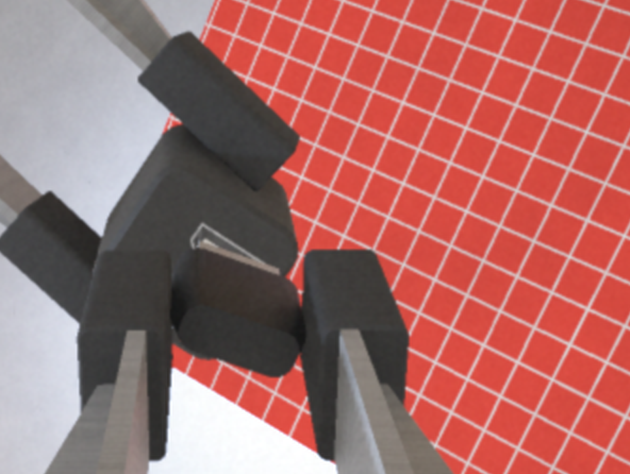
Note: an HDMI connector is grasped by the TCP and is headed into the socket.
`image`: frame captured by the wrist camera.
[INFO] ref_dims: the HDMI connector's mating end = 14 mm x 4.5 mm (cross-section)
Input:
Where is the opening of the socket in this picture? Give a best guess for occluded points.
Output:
(228, 259)
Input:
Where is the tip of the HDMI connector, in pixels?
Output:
(234, 266)
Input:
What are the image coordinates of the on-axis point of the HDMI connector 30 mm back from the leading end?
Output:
(238, 337)
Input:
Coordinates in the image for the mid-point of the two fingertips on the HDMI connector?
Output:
(236, 309)
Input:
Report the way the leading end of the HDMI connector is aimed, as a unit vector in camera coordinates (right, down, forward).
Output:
[0.01, -0.40, 0.92]
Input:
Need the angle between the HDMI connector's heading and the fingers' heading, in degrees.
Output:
0 degrees
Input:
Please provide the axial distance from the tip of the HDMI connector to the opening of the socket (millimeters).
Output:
18.5 mm
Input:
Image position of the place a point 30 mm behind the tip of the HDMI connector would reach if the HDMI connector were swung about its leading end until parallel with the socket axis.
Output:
(238, 337)
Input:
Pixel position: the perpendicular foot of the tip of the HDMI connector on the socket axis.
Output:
(230, 295)
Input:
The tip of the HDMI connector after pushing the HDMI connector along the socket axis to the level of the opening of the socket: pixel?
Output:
(232, 231)
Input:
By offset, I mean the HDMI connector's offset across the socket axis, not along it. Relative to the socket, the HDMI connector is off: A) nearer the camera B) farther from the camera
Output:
A
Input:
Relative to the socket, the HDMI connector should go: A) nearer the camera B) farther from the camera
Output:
B
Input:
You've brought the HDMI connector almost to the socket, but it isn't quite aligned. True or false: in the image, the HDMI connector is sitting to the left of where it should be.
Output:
False
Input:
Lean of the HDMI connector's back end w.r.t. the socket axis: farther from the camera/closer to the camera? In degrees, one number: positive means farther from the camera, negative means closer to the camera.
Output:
0
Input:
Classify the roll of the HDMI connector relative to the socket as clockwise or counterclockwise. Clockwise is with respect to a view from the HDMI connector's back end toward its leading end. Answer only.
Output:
Counterclockwise
